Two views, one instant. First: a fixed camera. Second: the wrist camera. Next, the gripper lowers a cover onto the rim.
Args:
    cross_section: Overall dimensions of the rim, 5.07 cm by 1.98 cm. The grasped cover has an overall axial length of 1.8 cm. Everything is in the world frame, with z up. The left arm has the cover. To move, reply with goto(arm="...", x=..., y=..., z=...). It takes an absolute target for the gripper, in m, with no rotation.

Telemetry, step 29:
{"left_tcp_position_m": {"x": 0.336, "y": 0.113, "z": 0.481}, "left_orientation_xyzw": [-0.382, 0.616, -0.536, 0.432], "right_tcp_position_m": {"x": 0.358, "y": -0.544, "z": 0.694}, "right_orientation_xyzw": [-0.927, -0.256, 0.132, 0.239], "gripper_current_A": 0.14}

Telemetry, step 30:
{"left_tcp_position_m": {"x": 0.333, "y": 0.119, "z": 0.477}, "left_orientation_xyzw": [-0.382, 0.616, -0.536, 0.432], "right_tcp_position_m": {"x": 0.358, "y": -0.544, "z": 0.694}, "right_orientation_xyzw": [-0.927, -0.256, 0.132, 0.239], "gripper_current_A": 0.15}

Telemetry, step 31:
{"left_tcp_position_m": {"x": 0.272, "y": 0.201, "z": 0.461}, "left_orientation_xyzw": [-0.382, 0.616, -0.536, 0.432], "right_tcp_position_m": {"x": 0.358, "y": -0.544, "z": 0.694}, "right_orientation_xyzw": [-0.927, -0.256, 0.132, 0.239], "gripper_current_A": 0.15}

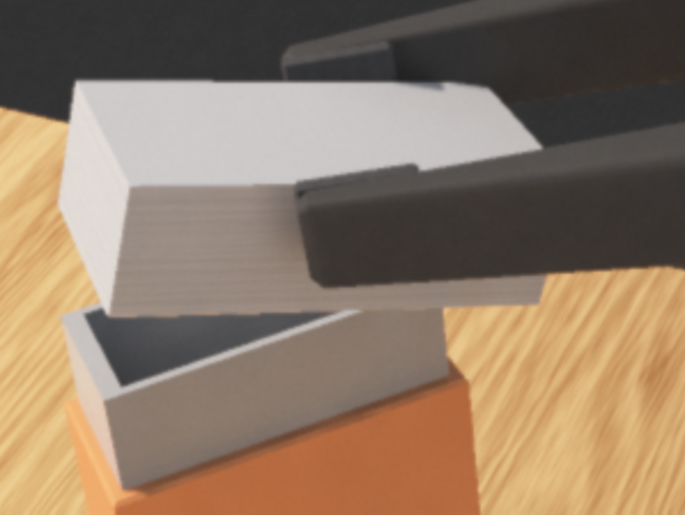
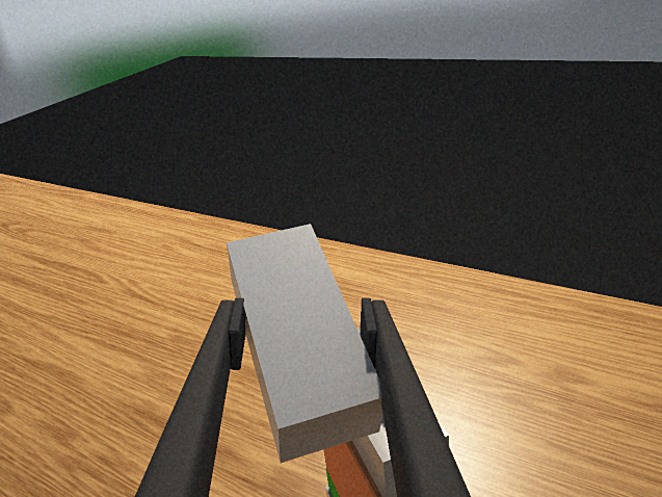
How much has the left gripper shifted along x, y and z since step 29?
{"x": -0.064, "y": 0.088, "z": -0.020}

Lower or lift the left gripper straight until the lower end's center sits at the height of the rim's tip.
goto(arm="left", x=0.272, y=0.201, z=0.437)
